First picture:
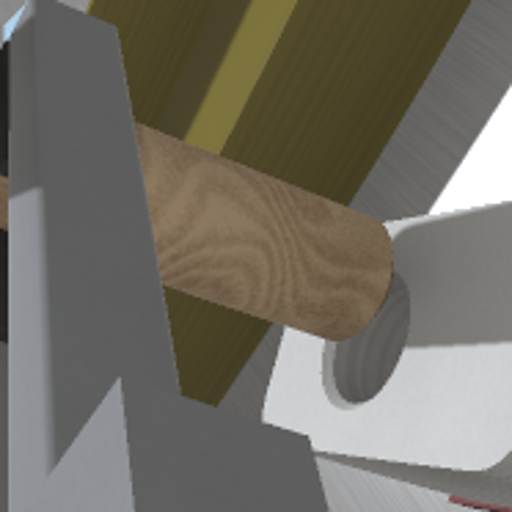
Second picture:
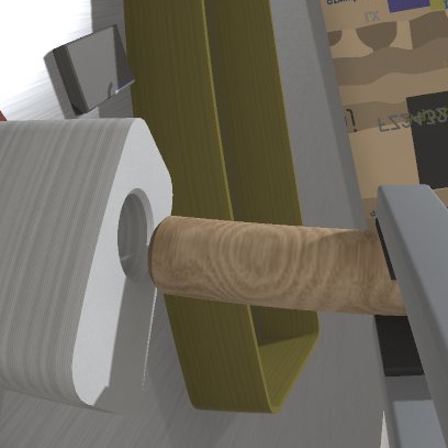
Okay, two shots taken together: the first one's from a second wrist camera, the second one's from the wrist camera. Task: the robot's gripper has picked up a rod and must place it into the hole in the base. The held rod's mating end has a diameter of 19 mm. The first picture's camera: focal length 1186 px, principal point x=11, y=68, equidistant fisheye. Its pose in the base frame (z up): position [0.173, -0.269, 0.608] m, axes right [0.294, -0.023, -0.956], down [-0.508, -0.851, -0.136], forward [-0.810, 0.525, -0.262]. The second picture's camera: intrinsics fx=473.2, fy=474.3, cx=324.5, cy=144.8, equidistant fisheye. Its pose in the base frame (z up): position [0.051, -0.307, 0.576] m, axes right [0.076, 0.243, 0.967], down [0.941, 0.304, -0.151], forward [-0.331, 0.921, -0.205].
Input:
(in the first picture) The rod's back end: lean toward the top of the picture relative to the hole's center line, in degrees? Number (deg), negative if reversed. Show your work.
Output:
Leading end at x=360, y=282
30 mm back along its center line: x=191, y=220
If it were straight, that would be at x=185, y=215
The difference has a component of 3.0 px toward the bottom of the picture
At about 7.34 px/mm, that's 3.0 / 7.34 = 0.4 mm
Its back end leans asin(0.4 / 30) = 1° that way, so its leading end points toward the top of the picture
Answer: -1

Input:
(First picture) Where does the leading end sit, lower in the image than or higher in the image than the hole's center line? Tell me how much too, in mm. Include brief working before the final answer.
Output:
Leading end at x=360, y=282, hole at x=364, y=338
Gap along the axis ≈ 3.7 mm
Pushed straight in, it lands at x=380, y=289
Its miss has a component of 51.5 px toward the top of the picture
Scale that way ≈ 6.79 px/mm
Offset = 51.5 / 6.79 = 7.6 mm
Answer: Higher, 7.6 mm

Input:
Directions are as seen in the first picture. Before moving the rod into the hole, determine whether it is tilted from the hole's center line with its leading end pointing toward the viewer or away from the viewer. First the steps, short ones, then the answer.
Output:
Leading end at x=360, y=282
30 mm back along its center line: x=191, y=220
If it were straight, that would be at x=185, y=215
The difference has a component of 7.3 px toward the viewer
At about 2.72 px/mm, that's 7.3 / 2.72 = 2.7 mm
Its back end leans asin(2.7 / 30) = 5° that way, so its leading end points away from the viewer
Answer: Away

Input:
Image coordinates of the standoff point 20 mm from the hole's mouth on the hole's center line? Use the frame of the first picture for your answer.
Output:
x=251, y=298

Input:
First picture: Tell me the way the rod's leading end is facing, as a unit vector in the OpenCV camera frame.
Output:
[0.89, 0.36, 0.28]

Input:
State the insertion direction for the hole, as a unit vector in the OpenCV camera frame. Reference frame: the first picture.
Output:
[0.91, 0.37, 0.19]

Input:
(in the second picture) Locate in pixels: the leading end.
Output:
x=160, y=253

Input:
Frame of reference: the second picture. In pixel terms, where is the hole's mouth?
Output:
x=137, y=235

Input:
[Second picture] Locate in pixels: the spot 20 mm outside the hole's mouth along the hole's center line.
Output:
x=220, y=239

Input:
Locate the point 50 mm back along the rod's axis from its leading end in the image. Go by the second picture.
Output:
x=370, y=272

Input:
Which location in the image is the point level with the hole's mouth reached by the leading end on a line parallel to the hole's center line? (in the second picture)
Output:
x=147, y=252
